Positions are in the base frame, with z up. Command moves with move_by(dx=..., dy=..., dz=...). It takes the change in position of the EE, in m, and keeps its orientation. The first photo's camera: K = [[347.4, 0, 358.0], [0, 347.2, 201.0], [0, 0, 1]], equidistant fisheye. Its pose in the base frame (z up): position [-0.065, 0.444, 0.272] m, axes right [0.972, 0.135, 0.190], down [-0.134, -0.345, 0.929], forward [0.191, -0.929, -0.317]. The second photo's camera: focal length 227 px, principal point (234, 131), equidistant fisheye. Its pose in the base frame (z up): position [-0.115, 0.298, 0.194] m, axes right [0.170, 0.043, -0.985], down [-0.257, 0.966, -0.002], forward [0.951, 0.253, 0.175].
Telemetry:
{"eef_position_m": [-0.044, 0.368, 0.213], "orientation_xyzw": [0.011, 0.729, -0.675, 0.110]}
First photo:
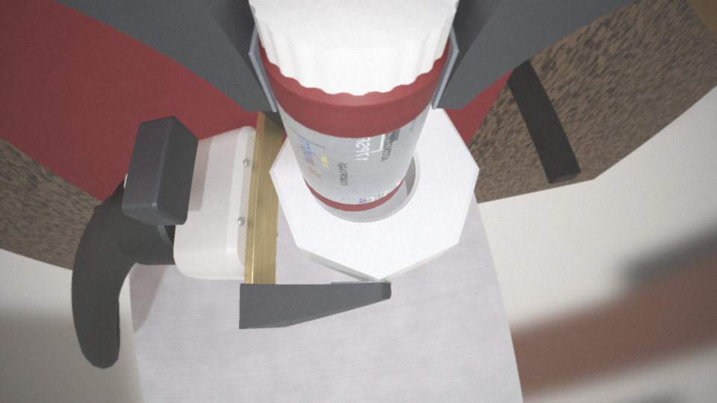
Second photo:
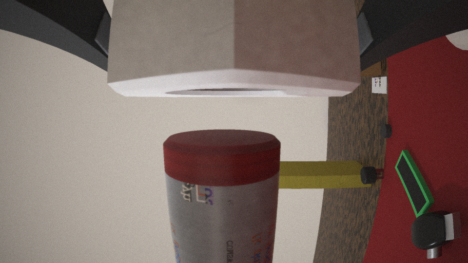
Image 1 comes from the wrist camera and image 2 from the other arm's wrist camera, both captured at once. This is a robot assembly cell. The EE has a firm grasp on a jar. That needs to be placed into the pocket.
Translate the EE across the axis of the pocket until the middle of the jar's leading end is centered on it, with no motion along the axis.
move_by(dx=0.005, dy=0.001, dz=-0.004)
